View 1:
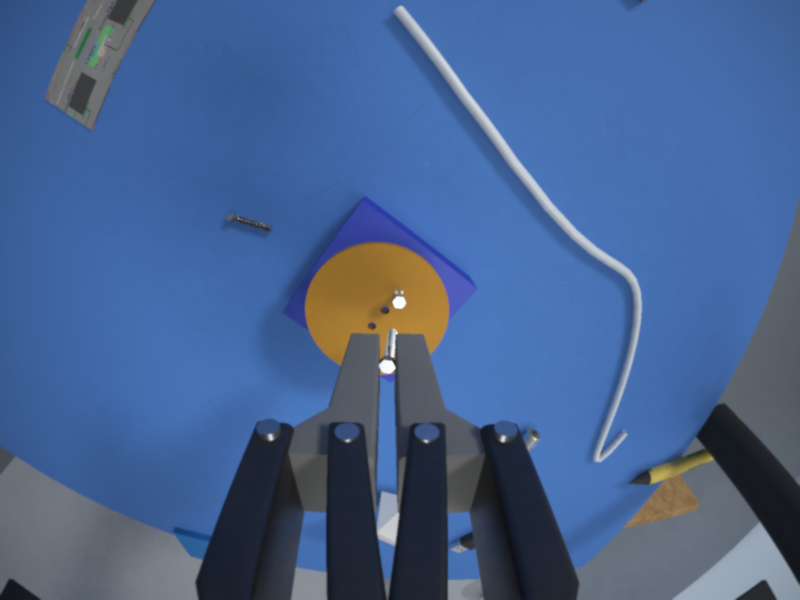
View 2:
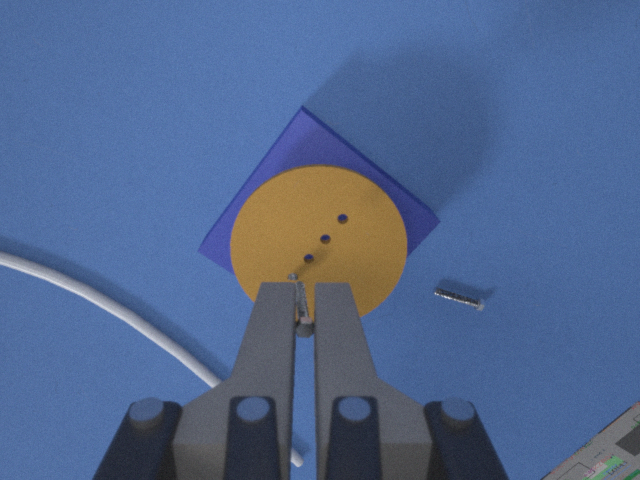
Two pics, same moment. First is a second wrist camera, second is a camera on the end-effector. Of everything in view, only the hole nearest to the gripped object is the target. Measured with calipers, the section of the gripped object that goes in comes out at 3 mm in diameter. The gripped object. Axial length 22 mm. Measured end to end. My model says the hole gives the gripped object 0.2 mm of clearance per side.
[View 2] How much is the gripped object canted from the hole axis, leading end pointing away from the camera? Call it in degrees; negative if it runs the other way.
-1
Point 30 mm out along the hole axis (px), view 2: x=309, y=309
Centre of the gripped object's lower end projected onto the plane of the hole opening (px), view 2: x=300, y=258
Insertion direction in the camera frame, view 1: [-0.03, -0.39, 0.92]
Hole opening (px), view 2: x=308, y=258
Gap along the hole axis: 17.6 mm
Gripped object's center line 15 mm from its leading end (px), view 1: x=388, y=354
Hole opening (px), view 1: x=385, y=310
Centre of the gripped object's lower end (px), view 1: x=392, y=332
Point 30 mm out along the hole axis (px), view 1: x=384, y=350
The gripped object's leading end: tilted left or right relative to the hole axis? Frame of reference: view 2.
Left
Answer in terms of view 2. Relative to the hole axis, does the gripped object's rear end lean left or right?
Right
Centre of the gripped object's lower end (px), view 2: x=299, y=285
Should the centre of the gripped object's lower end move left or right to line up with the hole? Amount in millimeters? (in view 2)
2.8 mm right
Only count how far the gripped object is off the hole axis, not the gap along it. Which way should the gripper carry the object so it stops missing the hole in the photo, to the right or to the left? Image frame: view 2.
It should carry it to the right.
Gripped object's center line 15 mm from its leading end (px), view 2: x=303, y=314
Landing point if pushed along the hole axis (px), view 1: x=392, y=310
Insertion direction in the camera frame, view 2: [-0.03, -0.40, 0.92]
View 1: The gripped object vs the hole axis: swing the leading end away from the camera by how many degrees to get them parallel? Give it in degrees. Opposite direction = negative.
-1
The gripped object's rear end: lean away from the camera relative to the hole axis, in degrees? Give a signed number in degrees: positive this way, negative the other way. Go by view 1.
-1
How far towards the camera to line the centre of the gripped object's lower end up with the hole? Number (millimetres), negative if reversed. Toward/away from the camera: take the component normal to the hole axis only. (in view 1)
0.2
